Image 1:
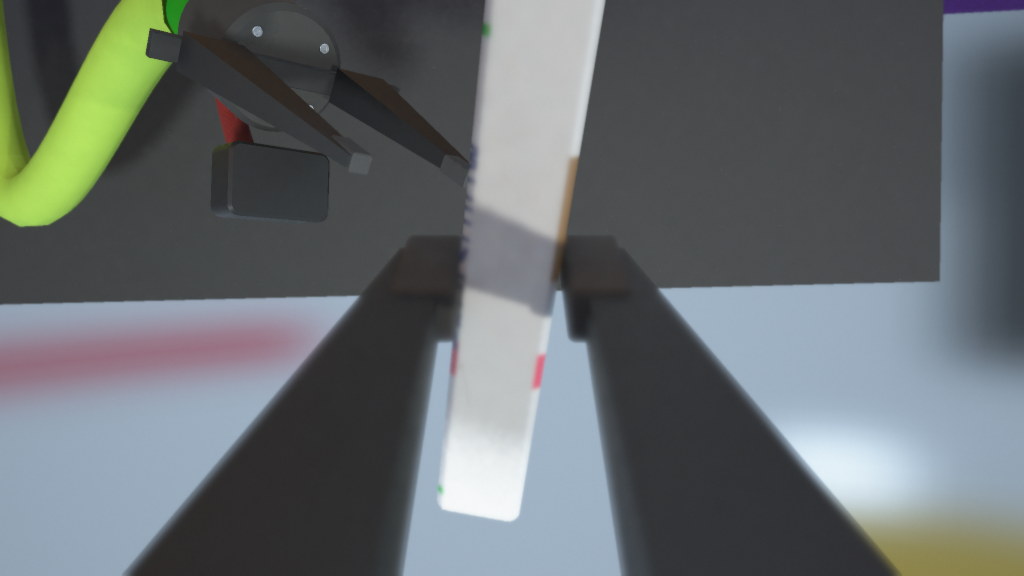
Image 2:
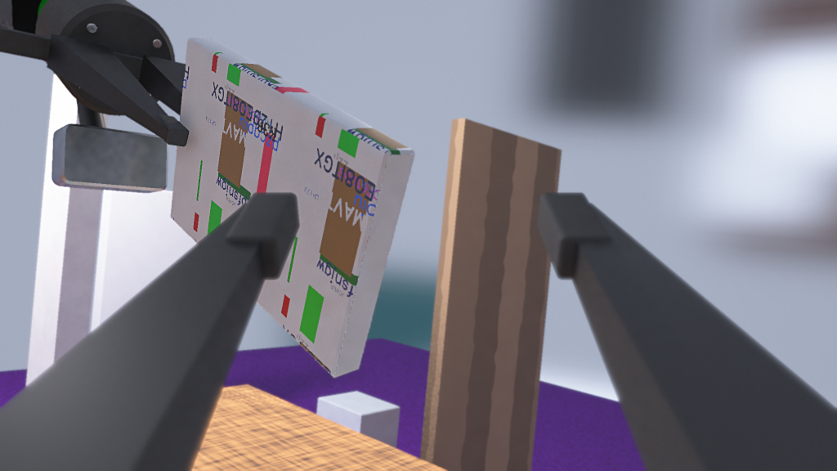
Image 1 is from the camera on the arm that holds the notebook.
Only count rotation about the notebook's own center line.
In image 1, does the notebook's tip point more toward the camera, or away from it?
Away
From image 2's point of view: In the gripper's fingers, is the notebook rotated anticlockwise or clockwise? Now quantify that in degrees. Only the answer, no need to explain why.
Anticlockwise, 7°
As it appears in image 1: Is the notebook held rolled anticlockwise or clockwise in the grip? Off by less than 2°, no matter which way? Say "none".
Clockwise
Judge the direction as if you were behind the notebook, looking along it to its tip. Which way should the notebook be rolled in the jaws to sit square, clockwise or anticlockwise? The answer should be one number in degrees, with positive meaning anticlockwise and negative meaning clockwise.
7
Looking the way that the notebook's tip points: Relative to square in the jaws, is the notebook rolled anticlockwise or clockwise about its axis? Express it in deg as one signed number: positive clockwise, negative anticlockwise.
7
